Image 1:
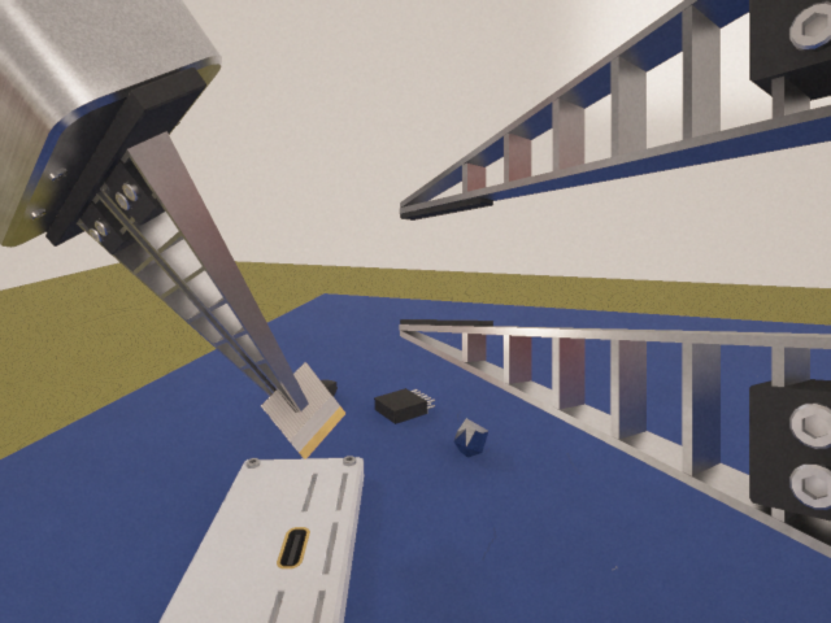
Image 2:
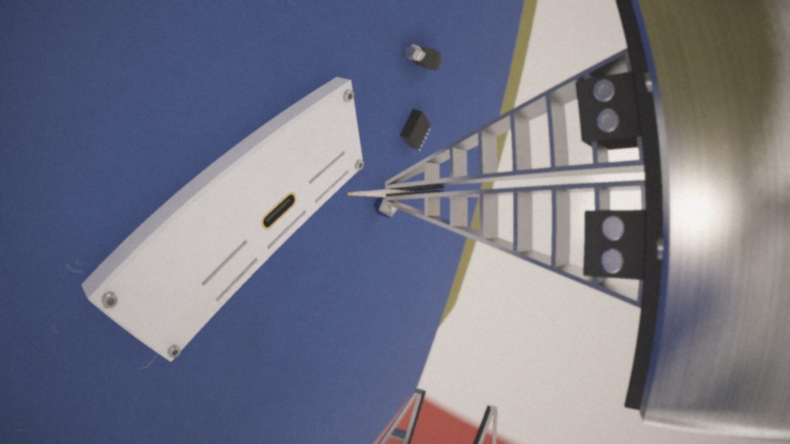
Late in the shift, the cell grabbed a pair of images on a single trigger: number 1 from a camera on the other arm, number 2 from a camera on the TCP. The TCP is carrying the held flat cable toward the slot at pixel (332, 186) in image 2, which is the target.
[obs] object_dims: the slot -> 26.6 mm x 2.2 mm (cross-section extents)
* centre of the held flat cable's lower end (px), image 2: (370, 195)
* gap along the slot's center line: 24.6 mm
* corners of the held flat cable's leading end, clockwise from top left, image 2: (348, 192), (391, 195), (391, 197), (347, 195)
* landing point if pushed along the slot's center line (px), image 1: (329, 489)
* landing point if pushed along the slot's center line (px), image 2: (331, 178)
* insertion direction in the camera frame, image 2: [-0.83, -0.39, 0.40]
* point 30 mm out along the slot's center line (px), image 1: (337, 423)
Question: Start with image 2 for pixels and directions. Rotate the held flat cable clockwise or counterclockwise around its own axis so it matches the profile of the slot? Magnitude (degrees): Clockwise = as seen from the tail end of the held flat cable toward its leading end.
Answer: counterclockwise, 39.6°
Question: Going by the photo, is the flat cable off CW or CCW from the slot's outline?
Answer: It's off 39.6° CW.
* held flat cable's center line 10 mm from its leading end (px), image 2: (384, 194)
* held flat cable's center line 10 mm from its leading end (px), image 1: (310, 416)
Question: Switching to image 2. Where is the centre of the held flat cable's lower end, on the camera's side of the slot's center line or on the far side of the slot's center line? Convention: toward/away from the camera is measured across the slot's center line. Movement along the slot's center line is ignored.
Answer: camera's side
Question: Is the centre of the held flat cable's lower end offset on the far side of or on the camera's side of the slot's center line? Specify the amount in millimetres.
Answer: camera's side, 3.7 mm
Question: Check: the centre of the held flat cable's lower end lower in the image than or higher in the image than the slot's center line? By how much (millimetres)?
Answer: higher, 3.5 mm
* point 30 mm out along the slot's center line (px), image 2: (380, 207)
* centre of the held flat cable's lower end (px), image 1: (325, 435)
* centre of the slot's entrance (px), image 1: (341, 490)
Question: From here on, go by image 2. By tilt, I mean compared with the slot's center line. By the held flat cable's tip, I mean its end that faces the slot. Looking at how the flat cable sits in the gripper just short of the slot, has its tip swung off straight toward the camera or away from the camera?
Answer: Its tip has swung 27.6° away from the camera.
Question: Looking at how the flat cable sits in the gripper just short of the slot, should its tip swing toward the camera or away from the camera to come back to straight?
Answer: Its tip should swing 27.6° toward the camera.
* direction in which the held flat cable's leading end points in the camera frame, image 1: [0.54, 0.79, 0.27]
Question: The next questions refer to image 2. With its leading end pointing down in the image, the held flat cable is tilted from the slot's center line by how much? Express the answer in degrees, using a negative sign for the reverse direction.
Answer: 16.7
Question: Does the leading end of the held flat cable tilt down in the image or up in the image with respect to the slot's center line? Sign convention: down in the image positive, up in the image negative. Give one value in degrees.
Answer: 16.7
